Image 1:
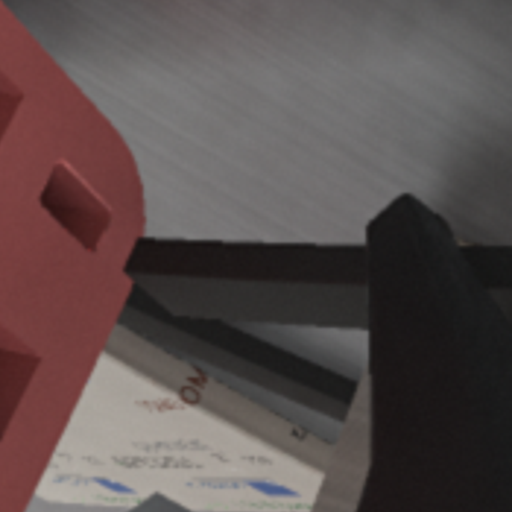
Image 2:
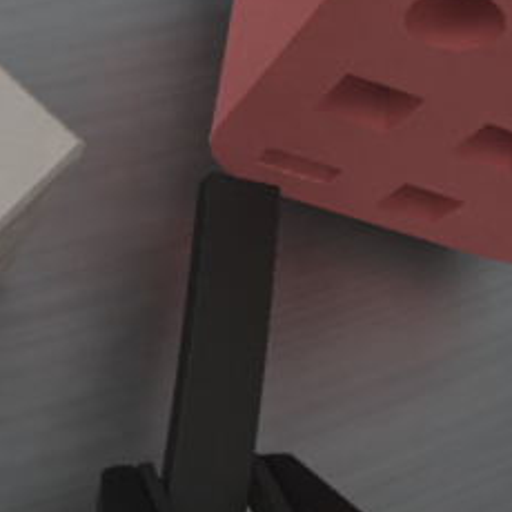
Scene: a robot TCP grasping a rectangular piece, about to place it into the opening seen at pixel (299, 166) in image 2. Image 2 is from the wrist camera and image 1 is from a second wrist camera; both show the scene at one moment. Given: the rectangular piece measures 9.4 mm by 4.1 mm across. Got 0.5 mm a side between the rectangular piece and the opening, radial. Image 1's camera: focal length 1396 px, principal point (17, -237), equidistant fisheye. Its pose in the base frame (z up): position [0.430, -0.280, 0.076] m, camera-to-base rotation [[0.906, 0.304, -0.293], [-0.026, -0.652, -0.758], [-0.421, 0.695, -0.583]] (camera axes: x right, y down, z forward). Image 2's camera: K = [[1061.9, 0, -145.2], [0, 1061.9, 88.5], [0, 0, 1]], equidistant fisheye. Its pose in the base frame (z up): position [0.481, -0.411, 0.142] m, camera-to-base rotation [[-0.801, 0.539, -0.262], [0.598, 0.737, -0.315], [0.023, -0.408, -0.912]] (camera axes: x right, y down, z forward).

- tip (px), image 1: (153, 276)
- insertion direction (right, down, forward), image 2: [0.31, -0.87, 0.40]
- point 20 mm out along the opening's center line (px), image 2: (273, 319)
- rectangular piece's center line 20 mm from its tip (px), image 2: (223, 347)
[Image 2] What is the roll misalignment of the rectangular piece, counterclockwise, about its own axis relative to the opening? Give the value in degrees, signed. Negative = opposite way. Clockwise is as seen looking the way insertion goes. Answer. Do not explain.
0
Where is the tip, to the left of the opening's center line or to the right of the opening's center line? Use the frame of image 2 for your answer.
left
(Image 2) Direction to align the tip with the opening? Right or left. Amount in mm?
7 mm right
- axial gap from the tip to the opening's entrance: 6 mm
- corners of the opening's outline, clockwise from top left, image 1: (60, 158), (113, 213), (94, 254), (38, 201)
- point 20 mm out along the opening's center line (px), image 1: (244, 223)
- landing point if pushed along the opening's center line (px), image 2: (246, 140)
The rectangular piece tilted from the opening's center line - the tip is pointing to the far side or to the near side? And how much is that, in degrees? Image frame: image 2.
2 deg to the near side
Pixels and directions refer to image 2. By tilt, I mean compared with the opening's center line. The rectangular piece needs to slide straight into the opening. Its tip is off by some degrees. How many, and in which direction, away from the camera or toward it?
2 degrees, toward the camera.
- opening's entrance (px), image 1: (77, 207)
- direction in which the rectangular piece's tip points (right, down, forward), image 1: [-0.67, 0.20, 0.72]
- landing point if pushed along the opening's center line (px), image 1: (109, 270)
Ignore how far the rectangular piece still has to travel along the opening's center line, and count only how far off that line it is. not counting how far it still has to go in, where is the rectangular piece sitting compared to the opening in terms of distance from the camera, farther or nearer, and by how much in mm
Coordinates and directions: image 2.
nearer, 5 mm
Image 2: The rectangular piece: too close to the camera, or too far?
Too close
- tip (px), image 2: (239, 183)
